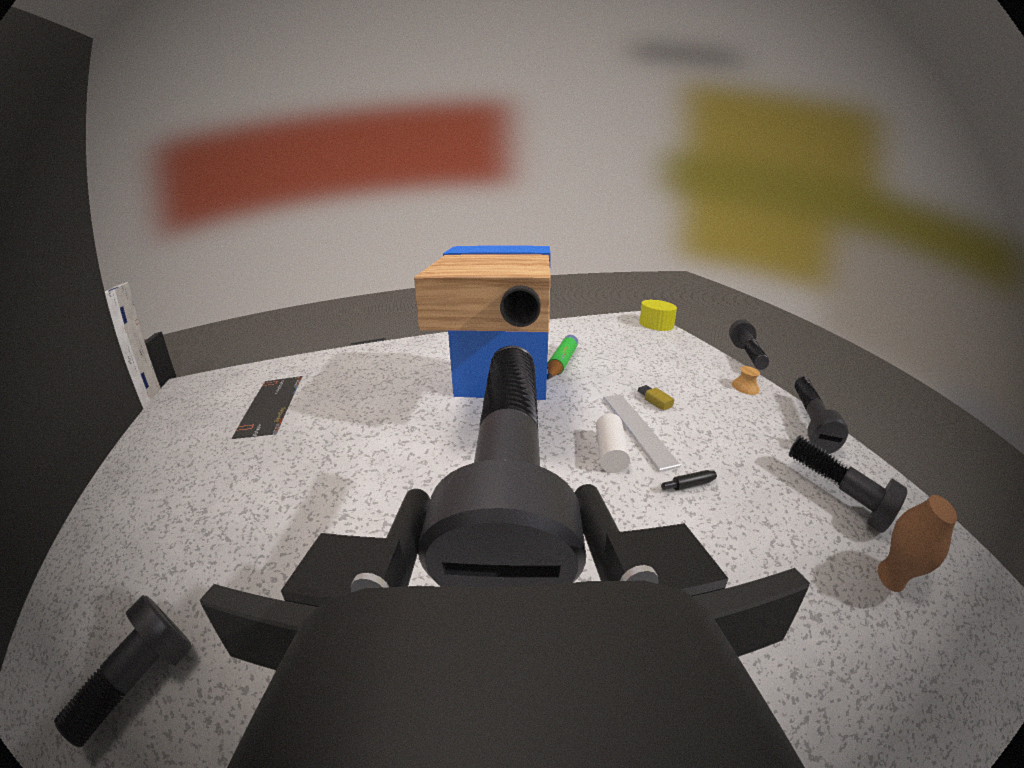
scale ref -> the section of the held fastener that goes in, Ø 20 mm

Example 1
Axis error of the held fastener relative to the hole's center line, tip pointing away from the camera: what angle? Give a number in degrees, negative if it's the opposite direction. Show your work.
Tip at [512, 365]
50 mm back along its center line: [508, 430]
If it were straight, that would be at [500, 430]
The difference has a component of 1.6 px nearer to the camera
At about 2.45 px/mm, that's 1.6 / 2.45 = 0.7 mm
Its rear end leans asin(0.7 / 50) = 1° that way, so its tip points further from the camera
So: +1
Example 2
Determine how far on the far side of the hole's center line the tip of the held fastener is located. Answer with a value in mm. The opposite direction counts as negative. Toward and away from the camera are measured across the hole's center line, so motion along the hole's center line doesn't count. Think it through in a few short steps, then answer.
Tip at [512, 365], hole at [520, 308]
Gap along the axis ≈ 63.3 mm
Pushed straight in, it lands at [520, 318]
Its miss has a component of 10.5 px further from the camera
Scale that way ≈ 1.6 px/mm
Offset = 10.5 / 1.6 = 6.6 mm
So: +6.6
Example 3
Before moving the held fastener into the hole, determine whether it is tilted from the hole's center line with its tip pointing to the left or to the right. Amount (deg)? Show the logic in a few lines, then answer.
Tip at [512, 365]
50 mm back along its center line: [508, 430]
If it were straight, that would be at [500, 430]
The difference has a component of 7.9 px to the right
At about 3.03 px/mm, that's 7.9 / 3.03 = 2.6 mm
Its rear end leans asin(2.6 / 50) = 3° that way, so its tip points to the left
So: 3° left
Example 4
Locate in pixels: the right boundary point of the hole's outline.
[538, 311]
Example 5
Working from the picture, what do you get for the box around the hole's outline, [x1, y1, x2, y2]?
[502, 290, 538, 325]
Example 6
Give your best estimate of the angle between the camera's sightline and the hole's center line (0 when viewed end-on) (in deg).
18
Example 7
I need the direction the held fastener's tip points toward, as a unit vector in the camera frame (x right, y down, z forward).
[0.04, -0.46, 0.88]
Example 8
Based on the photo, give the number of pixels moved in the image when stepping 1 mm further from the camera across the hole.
1.6
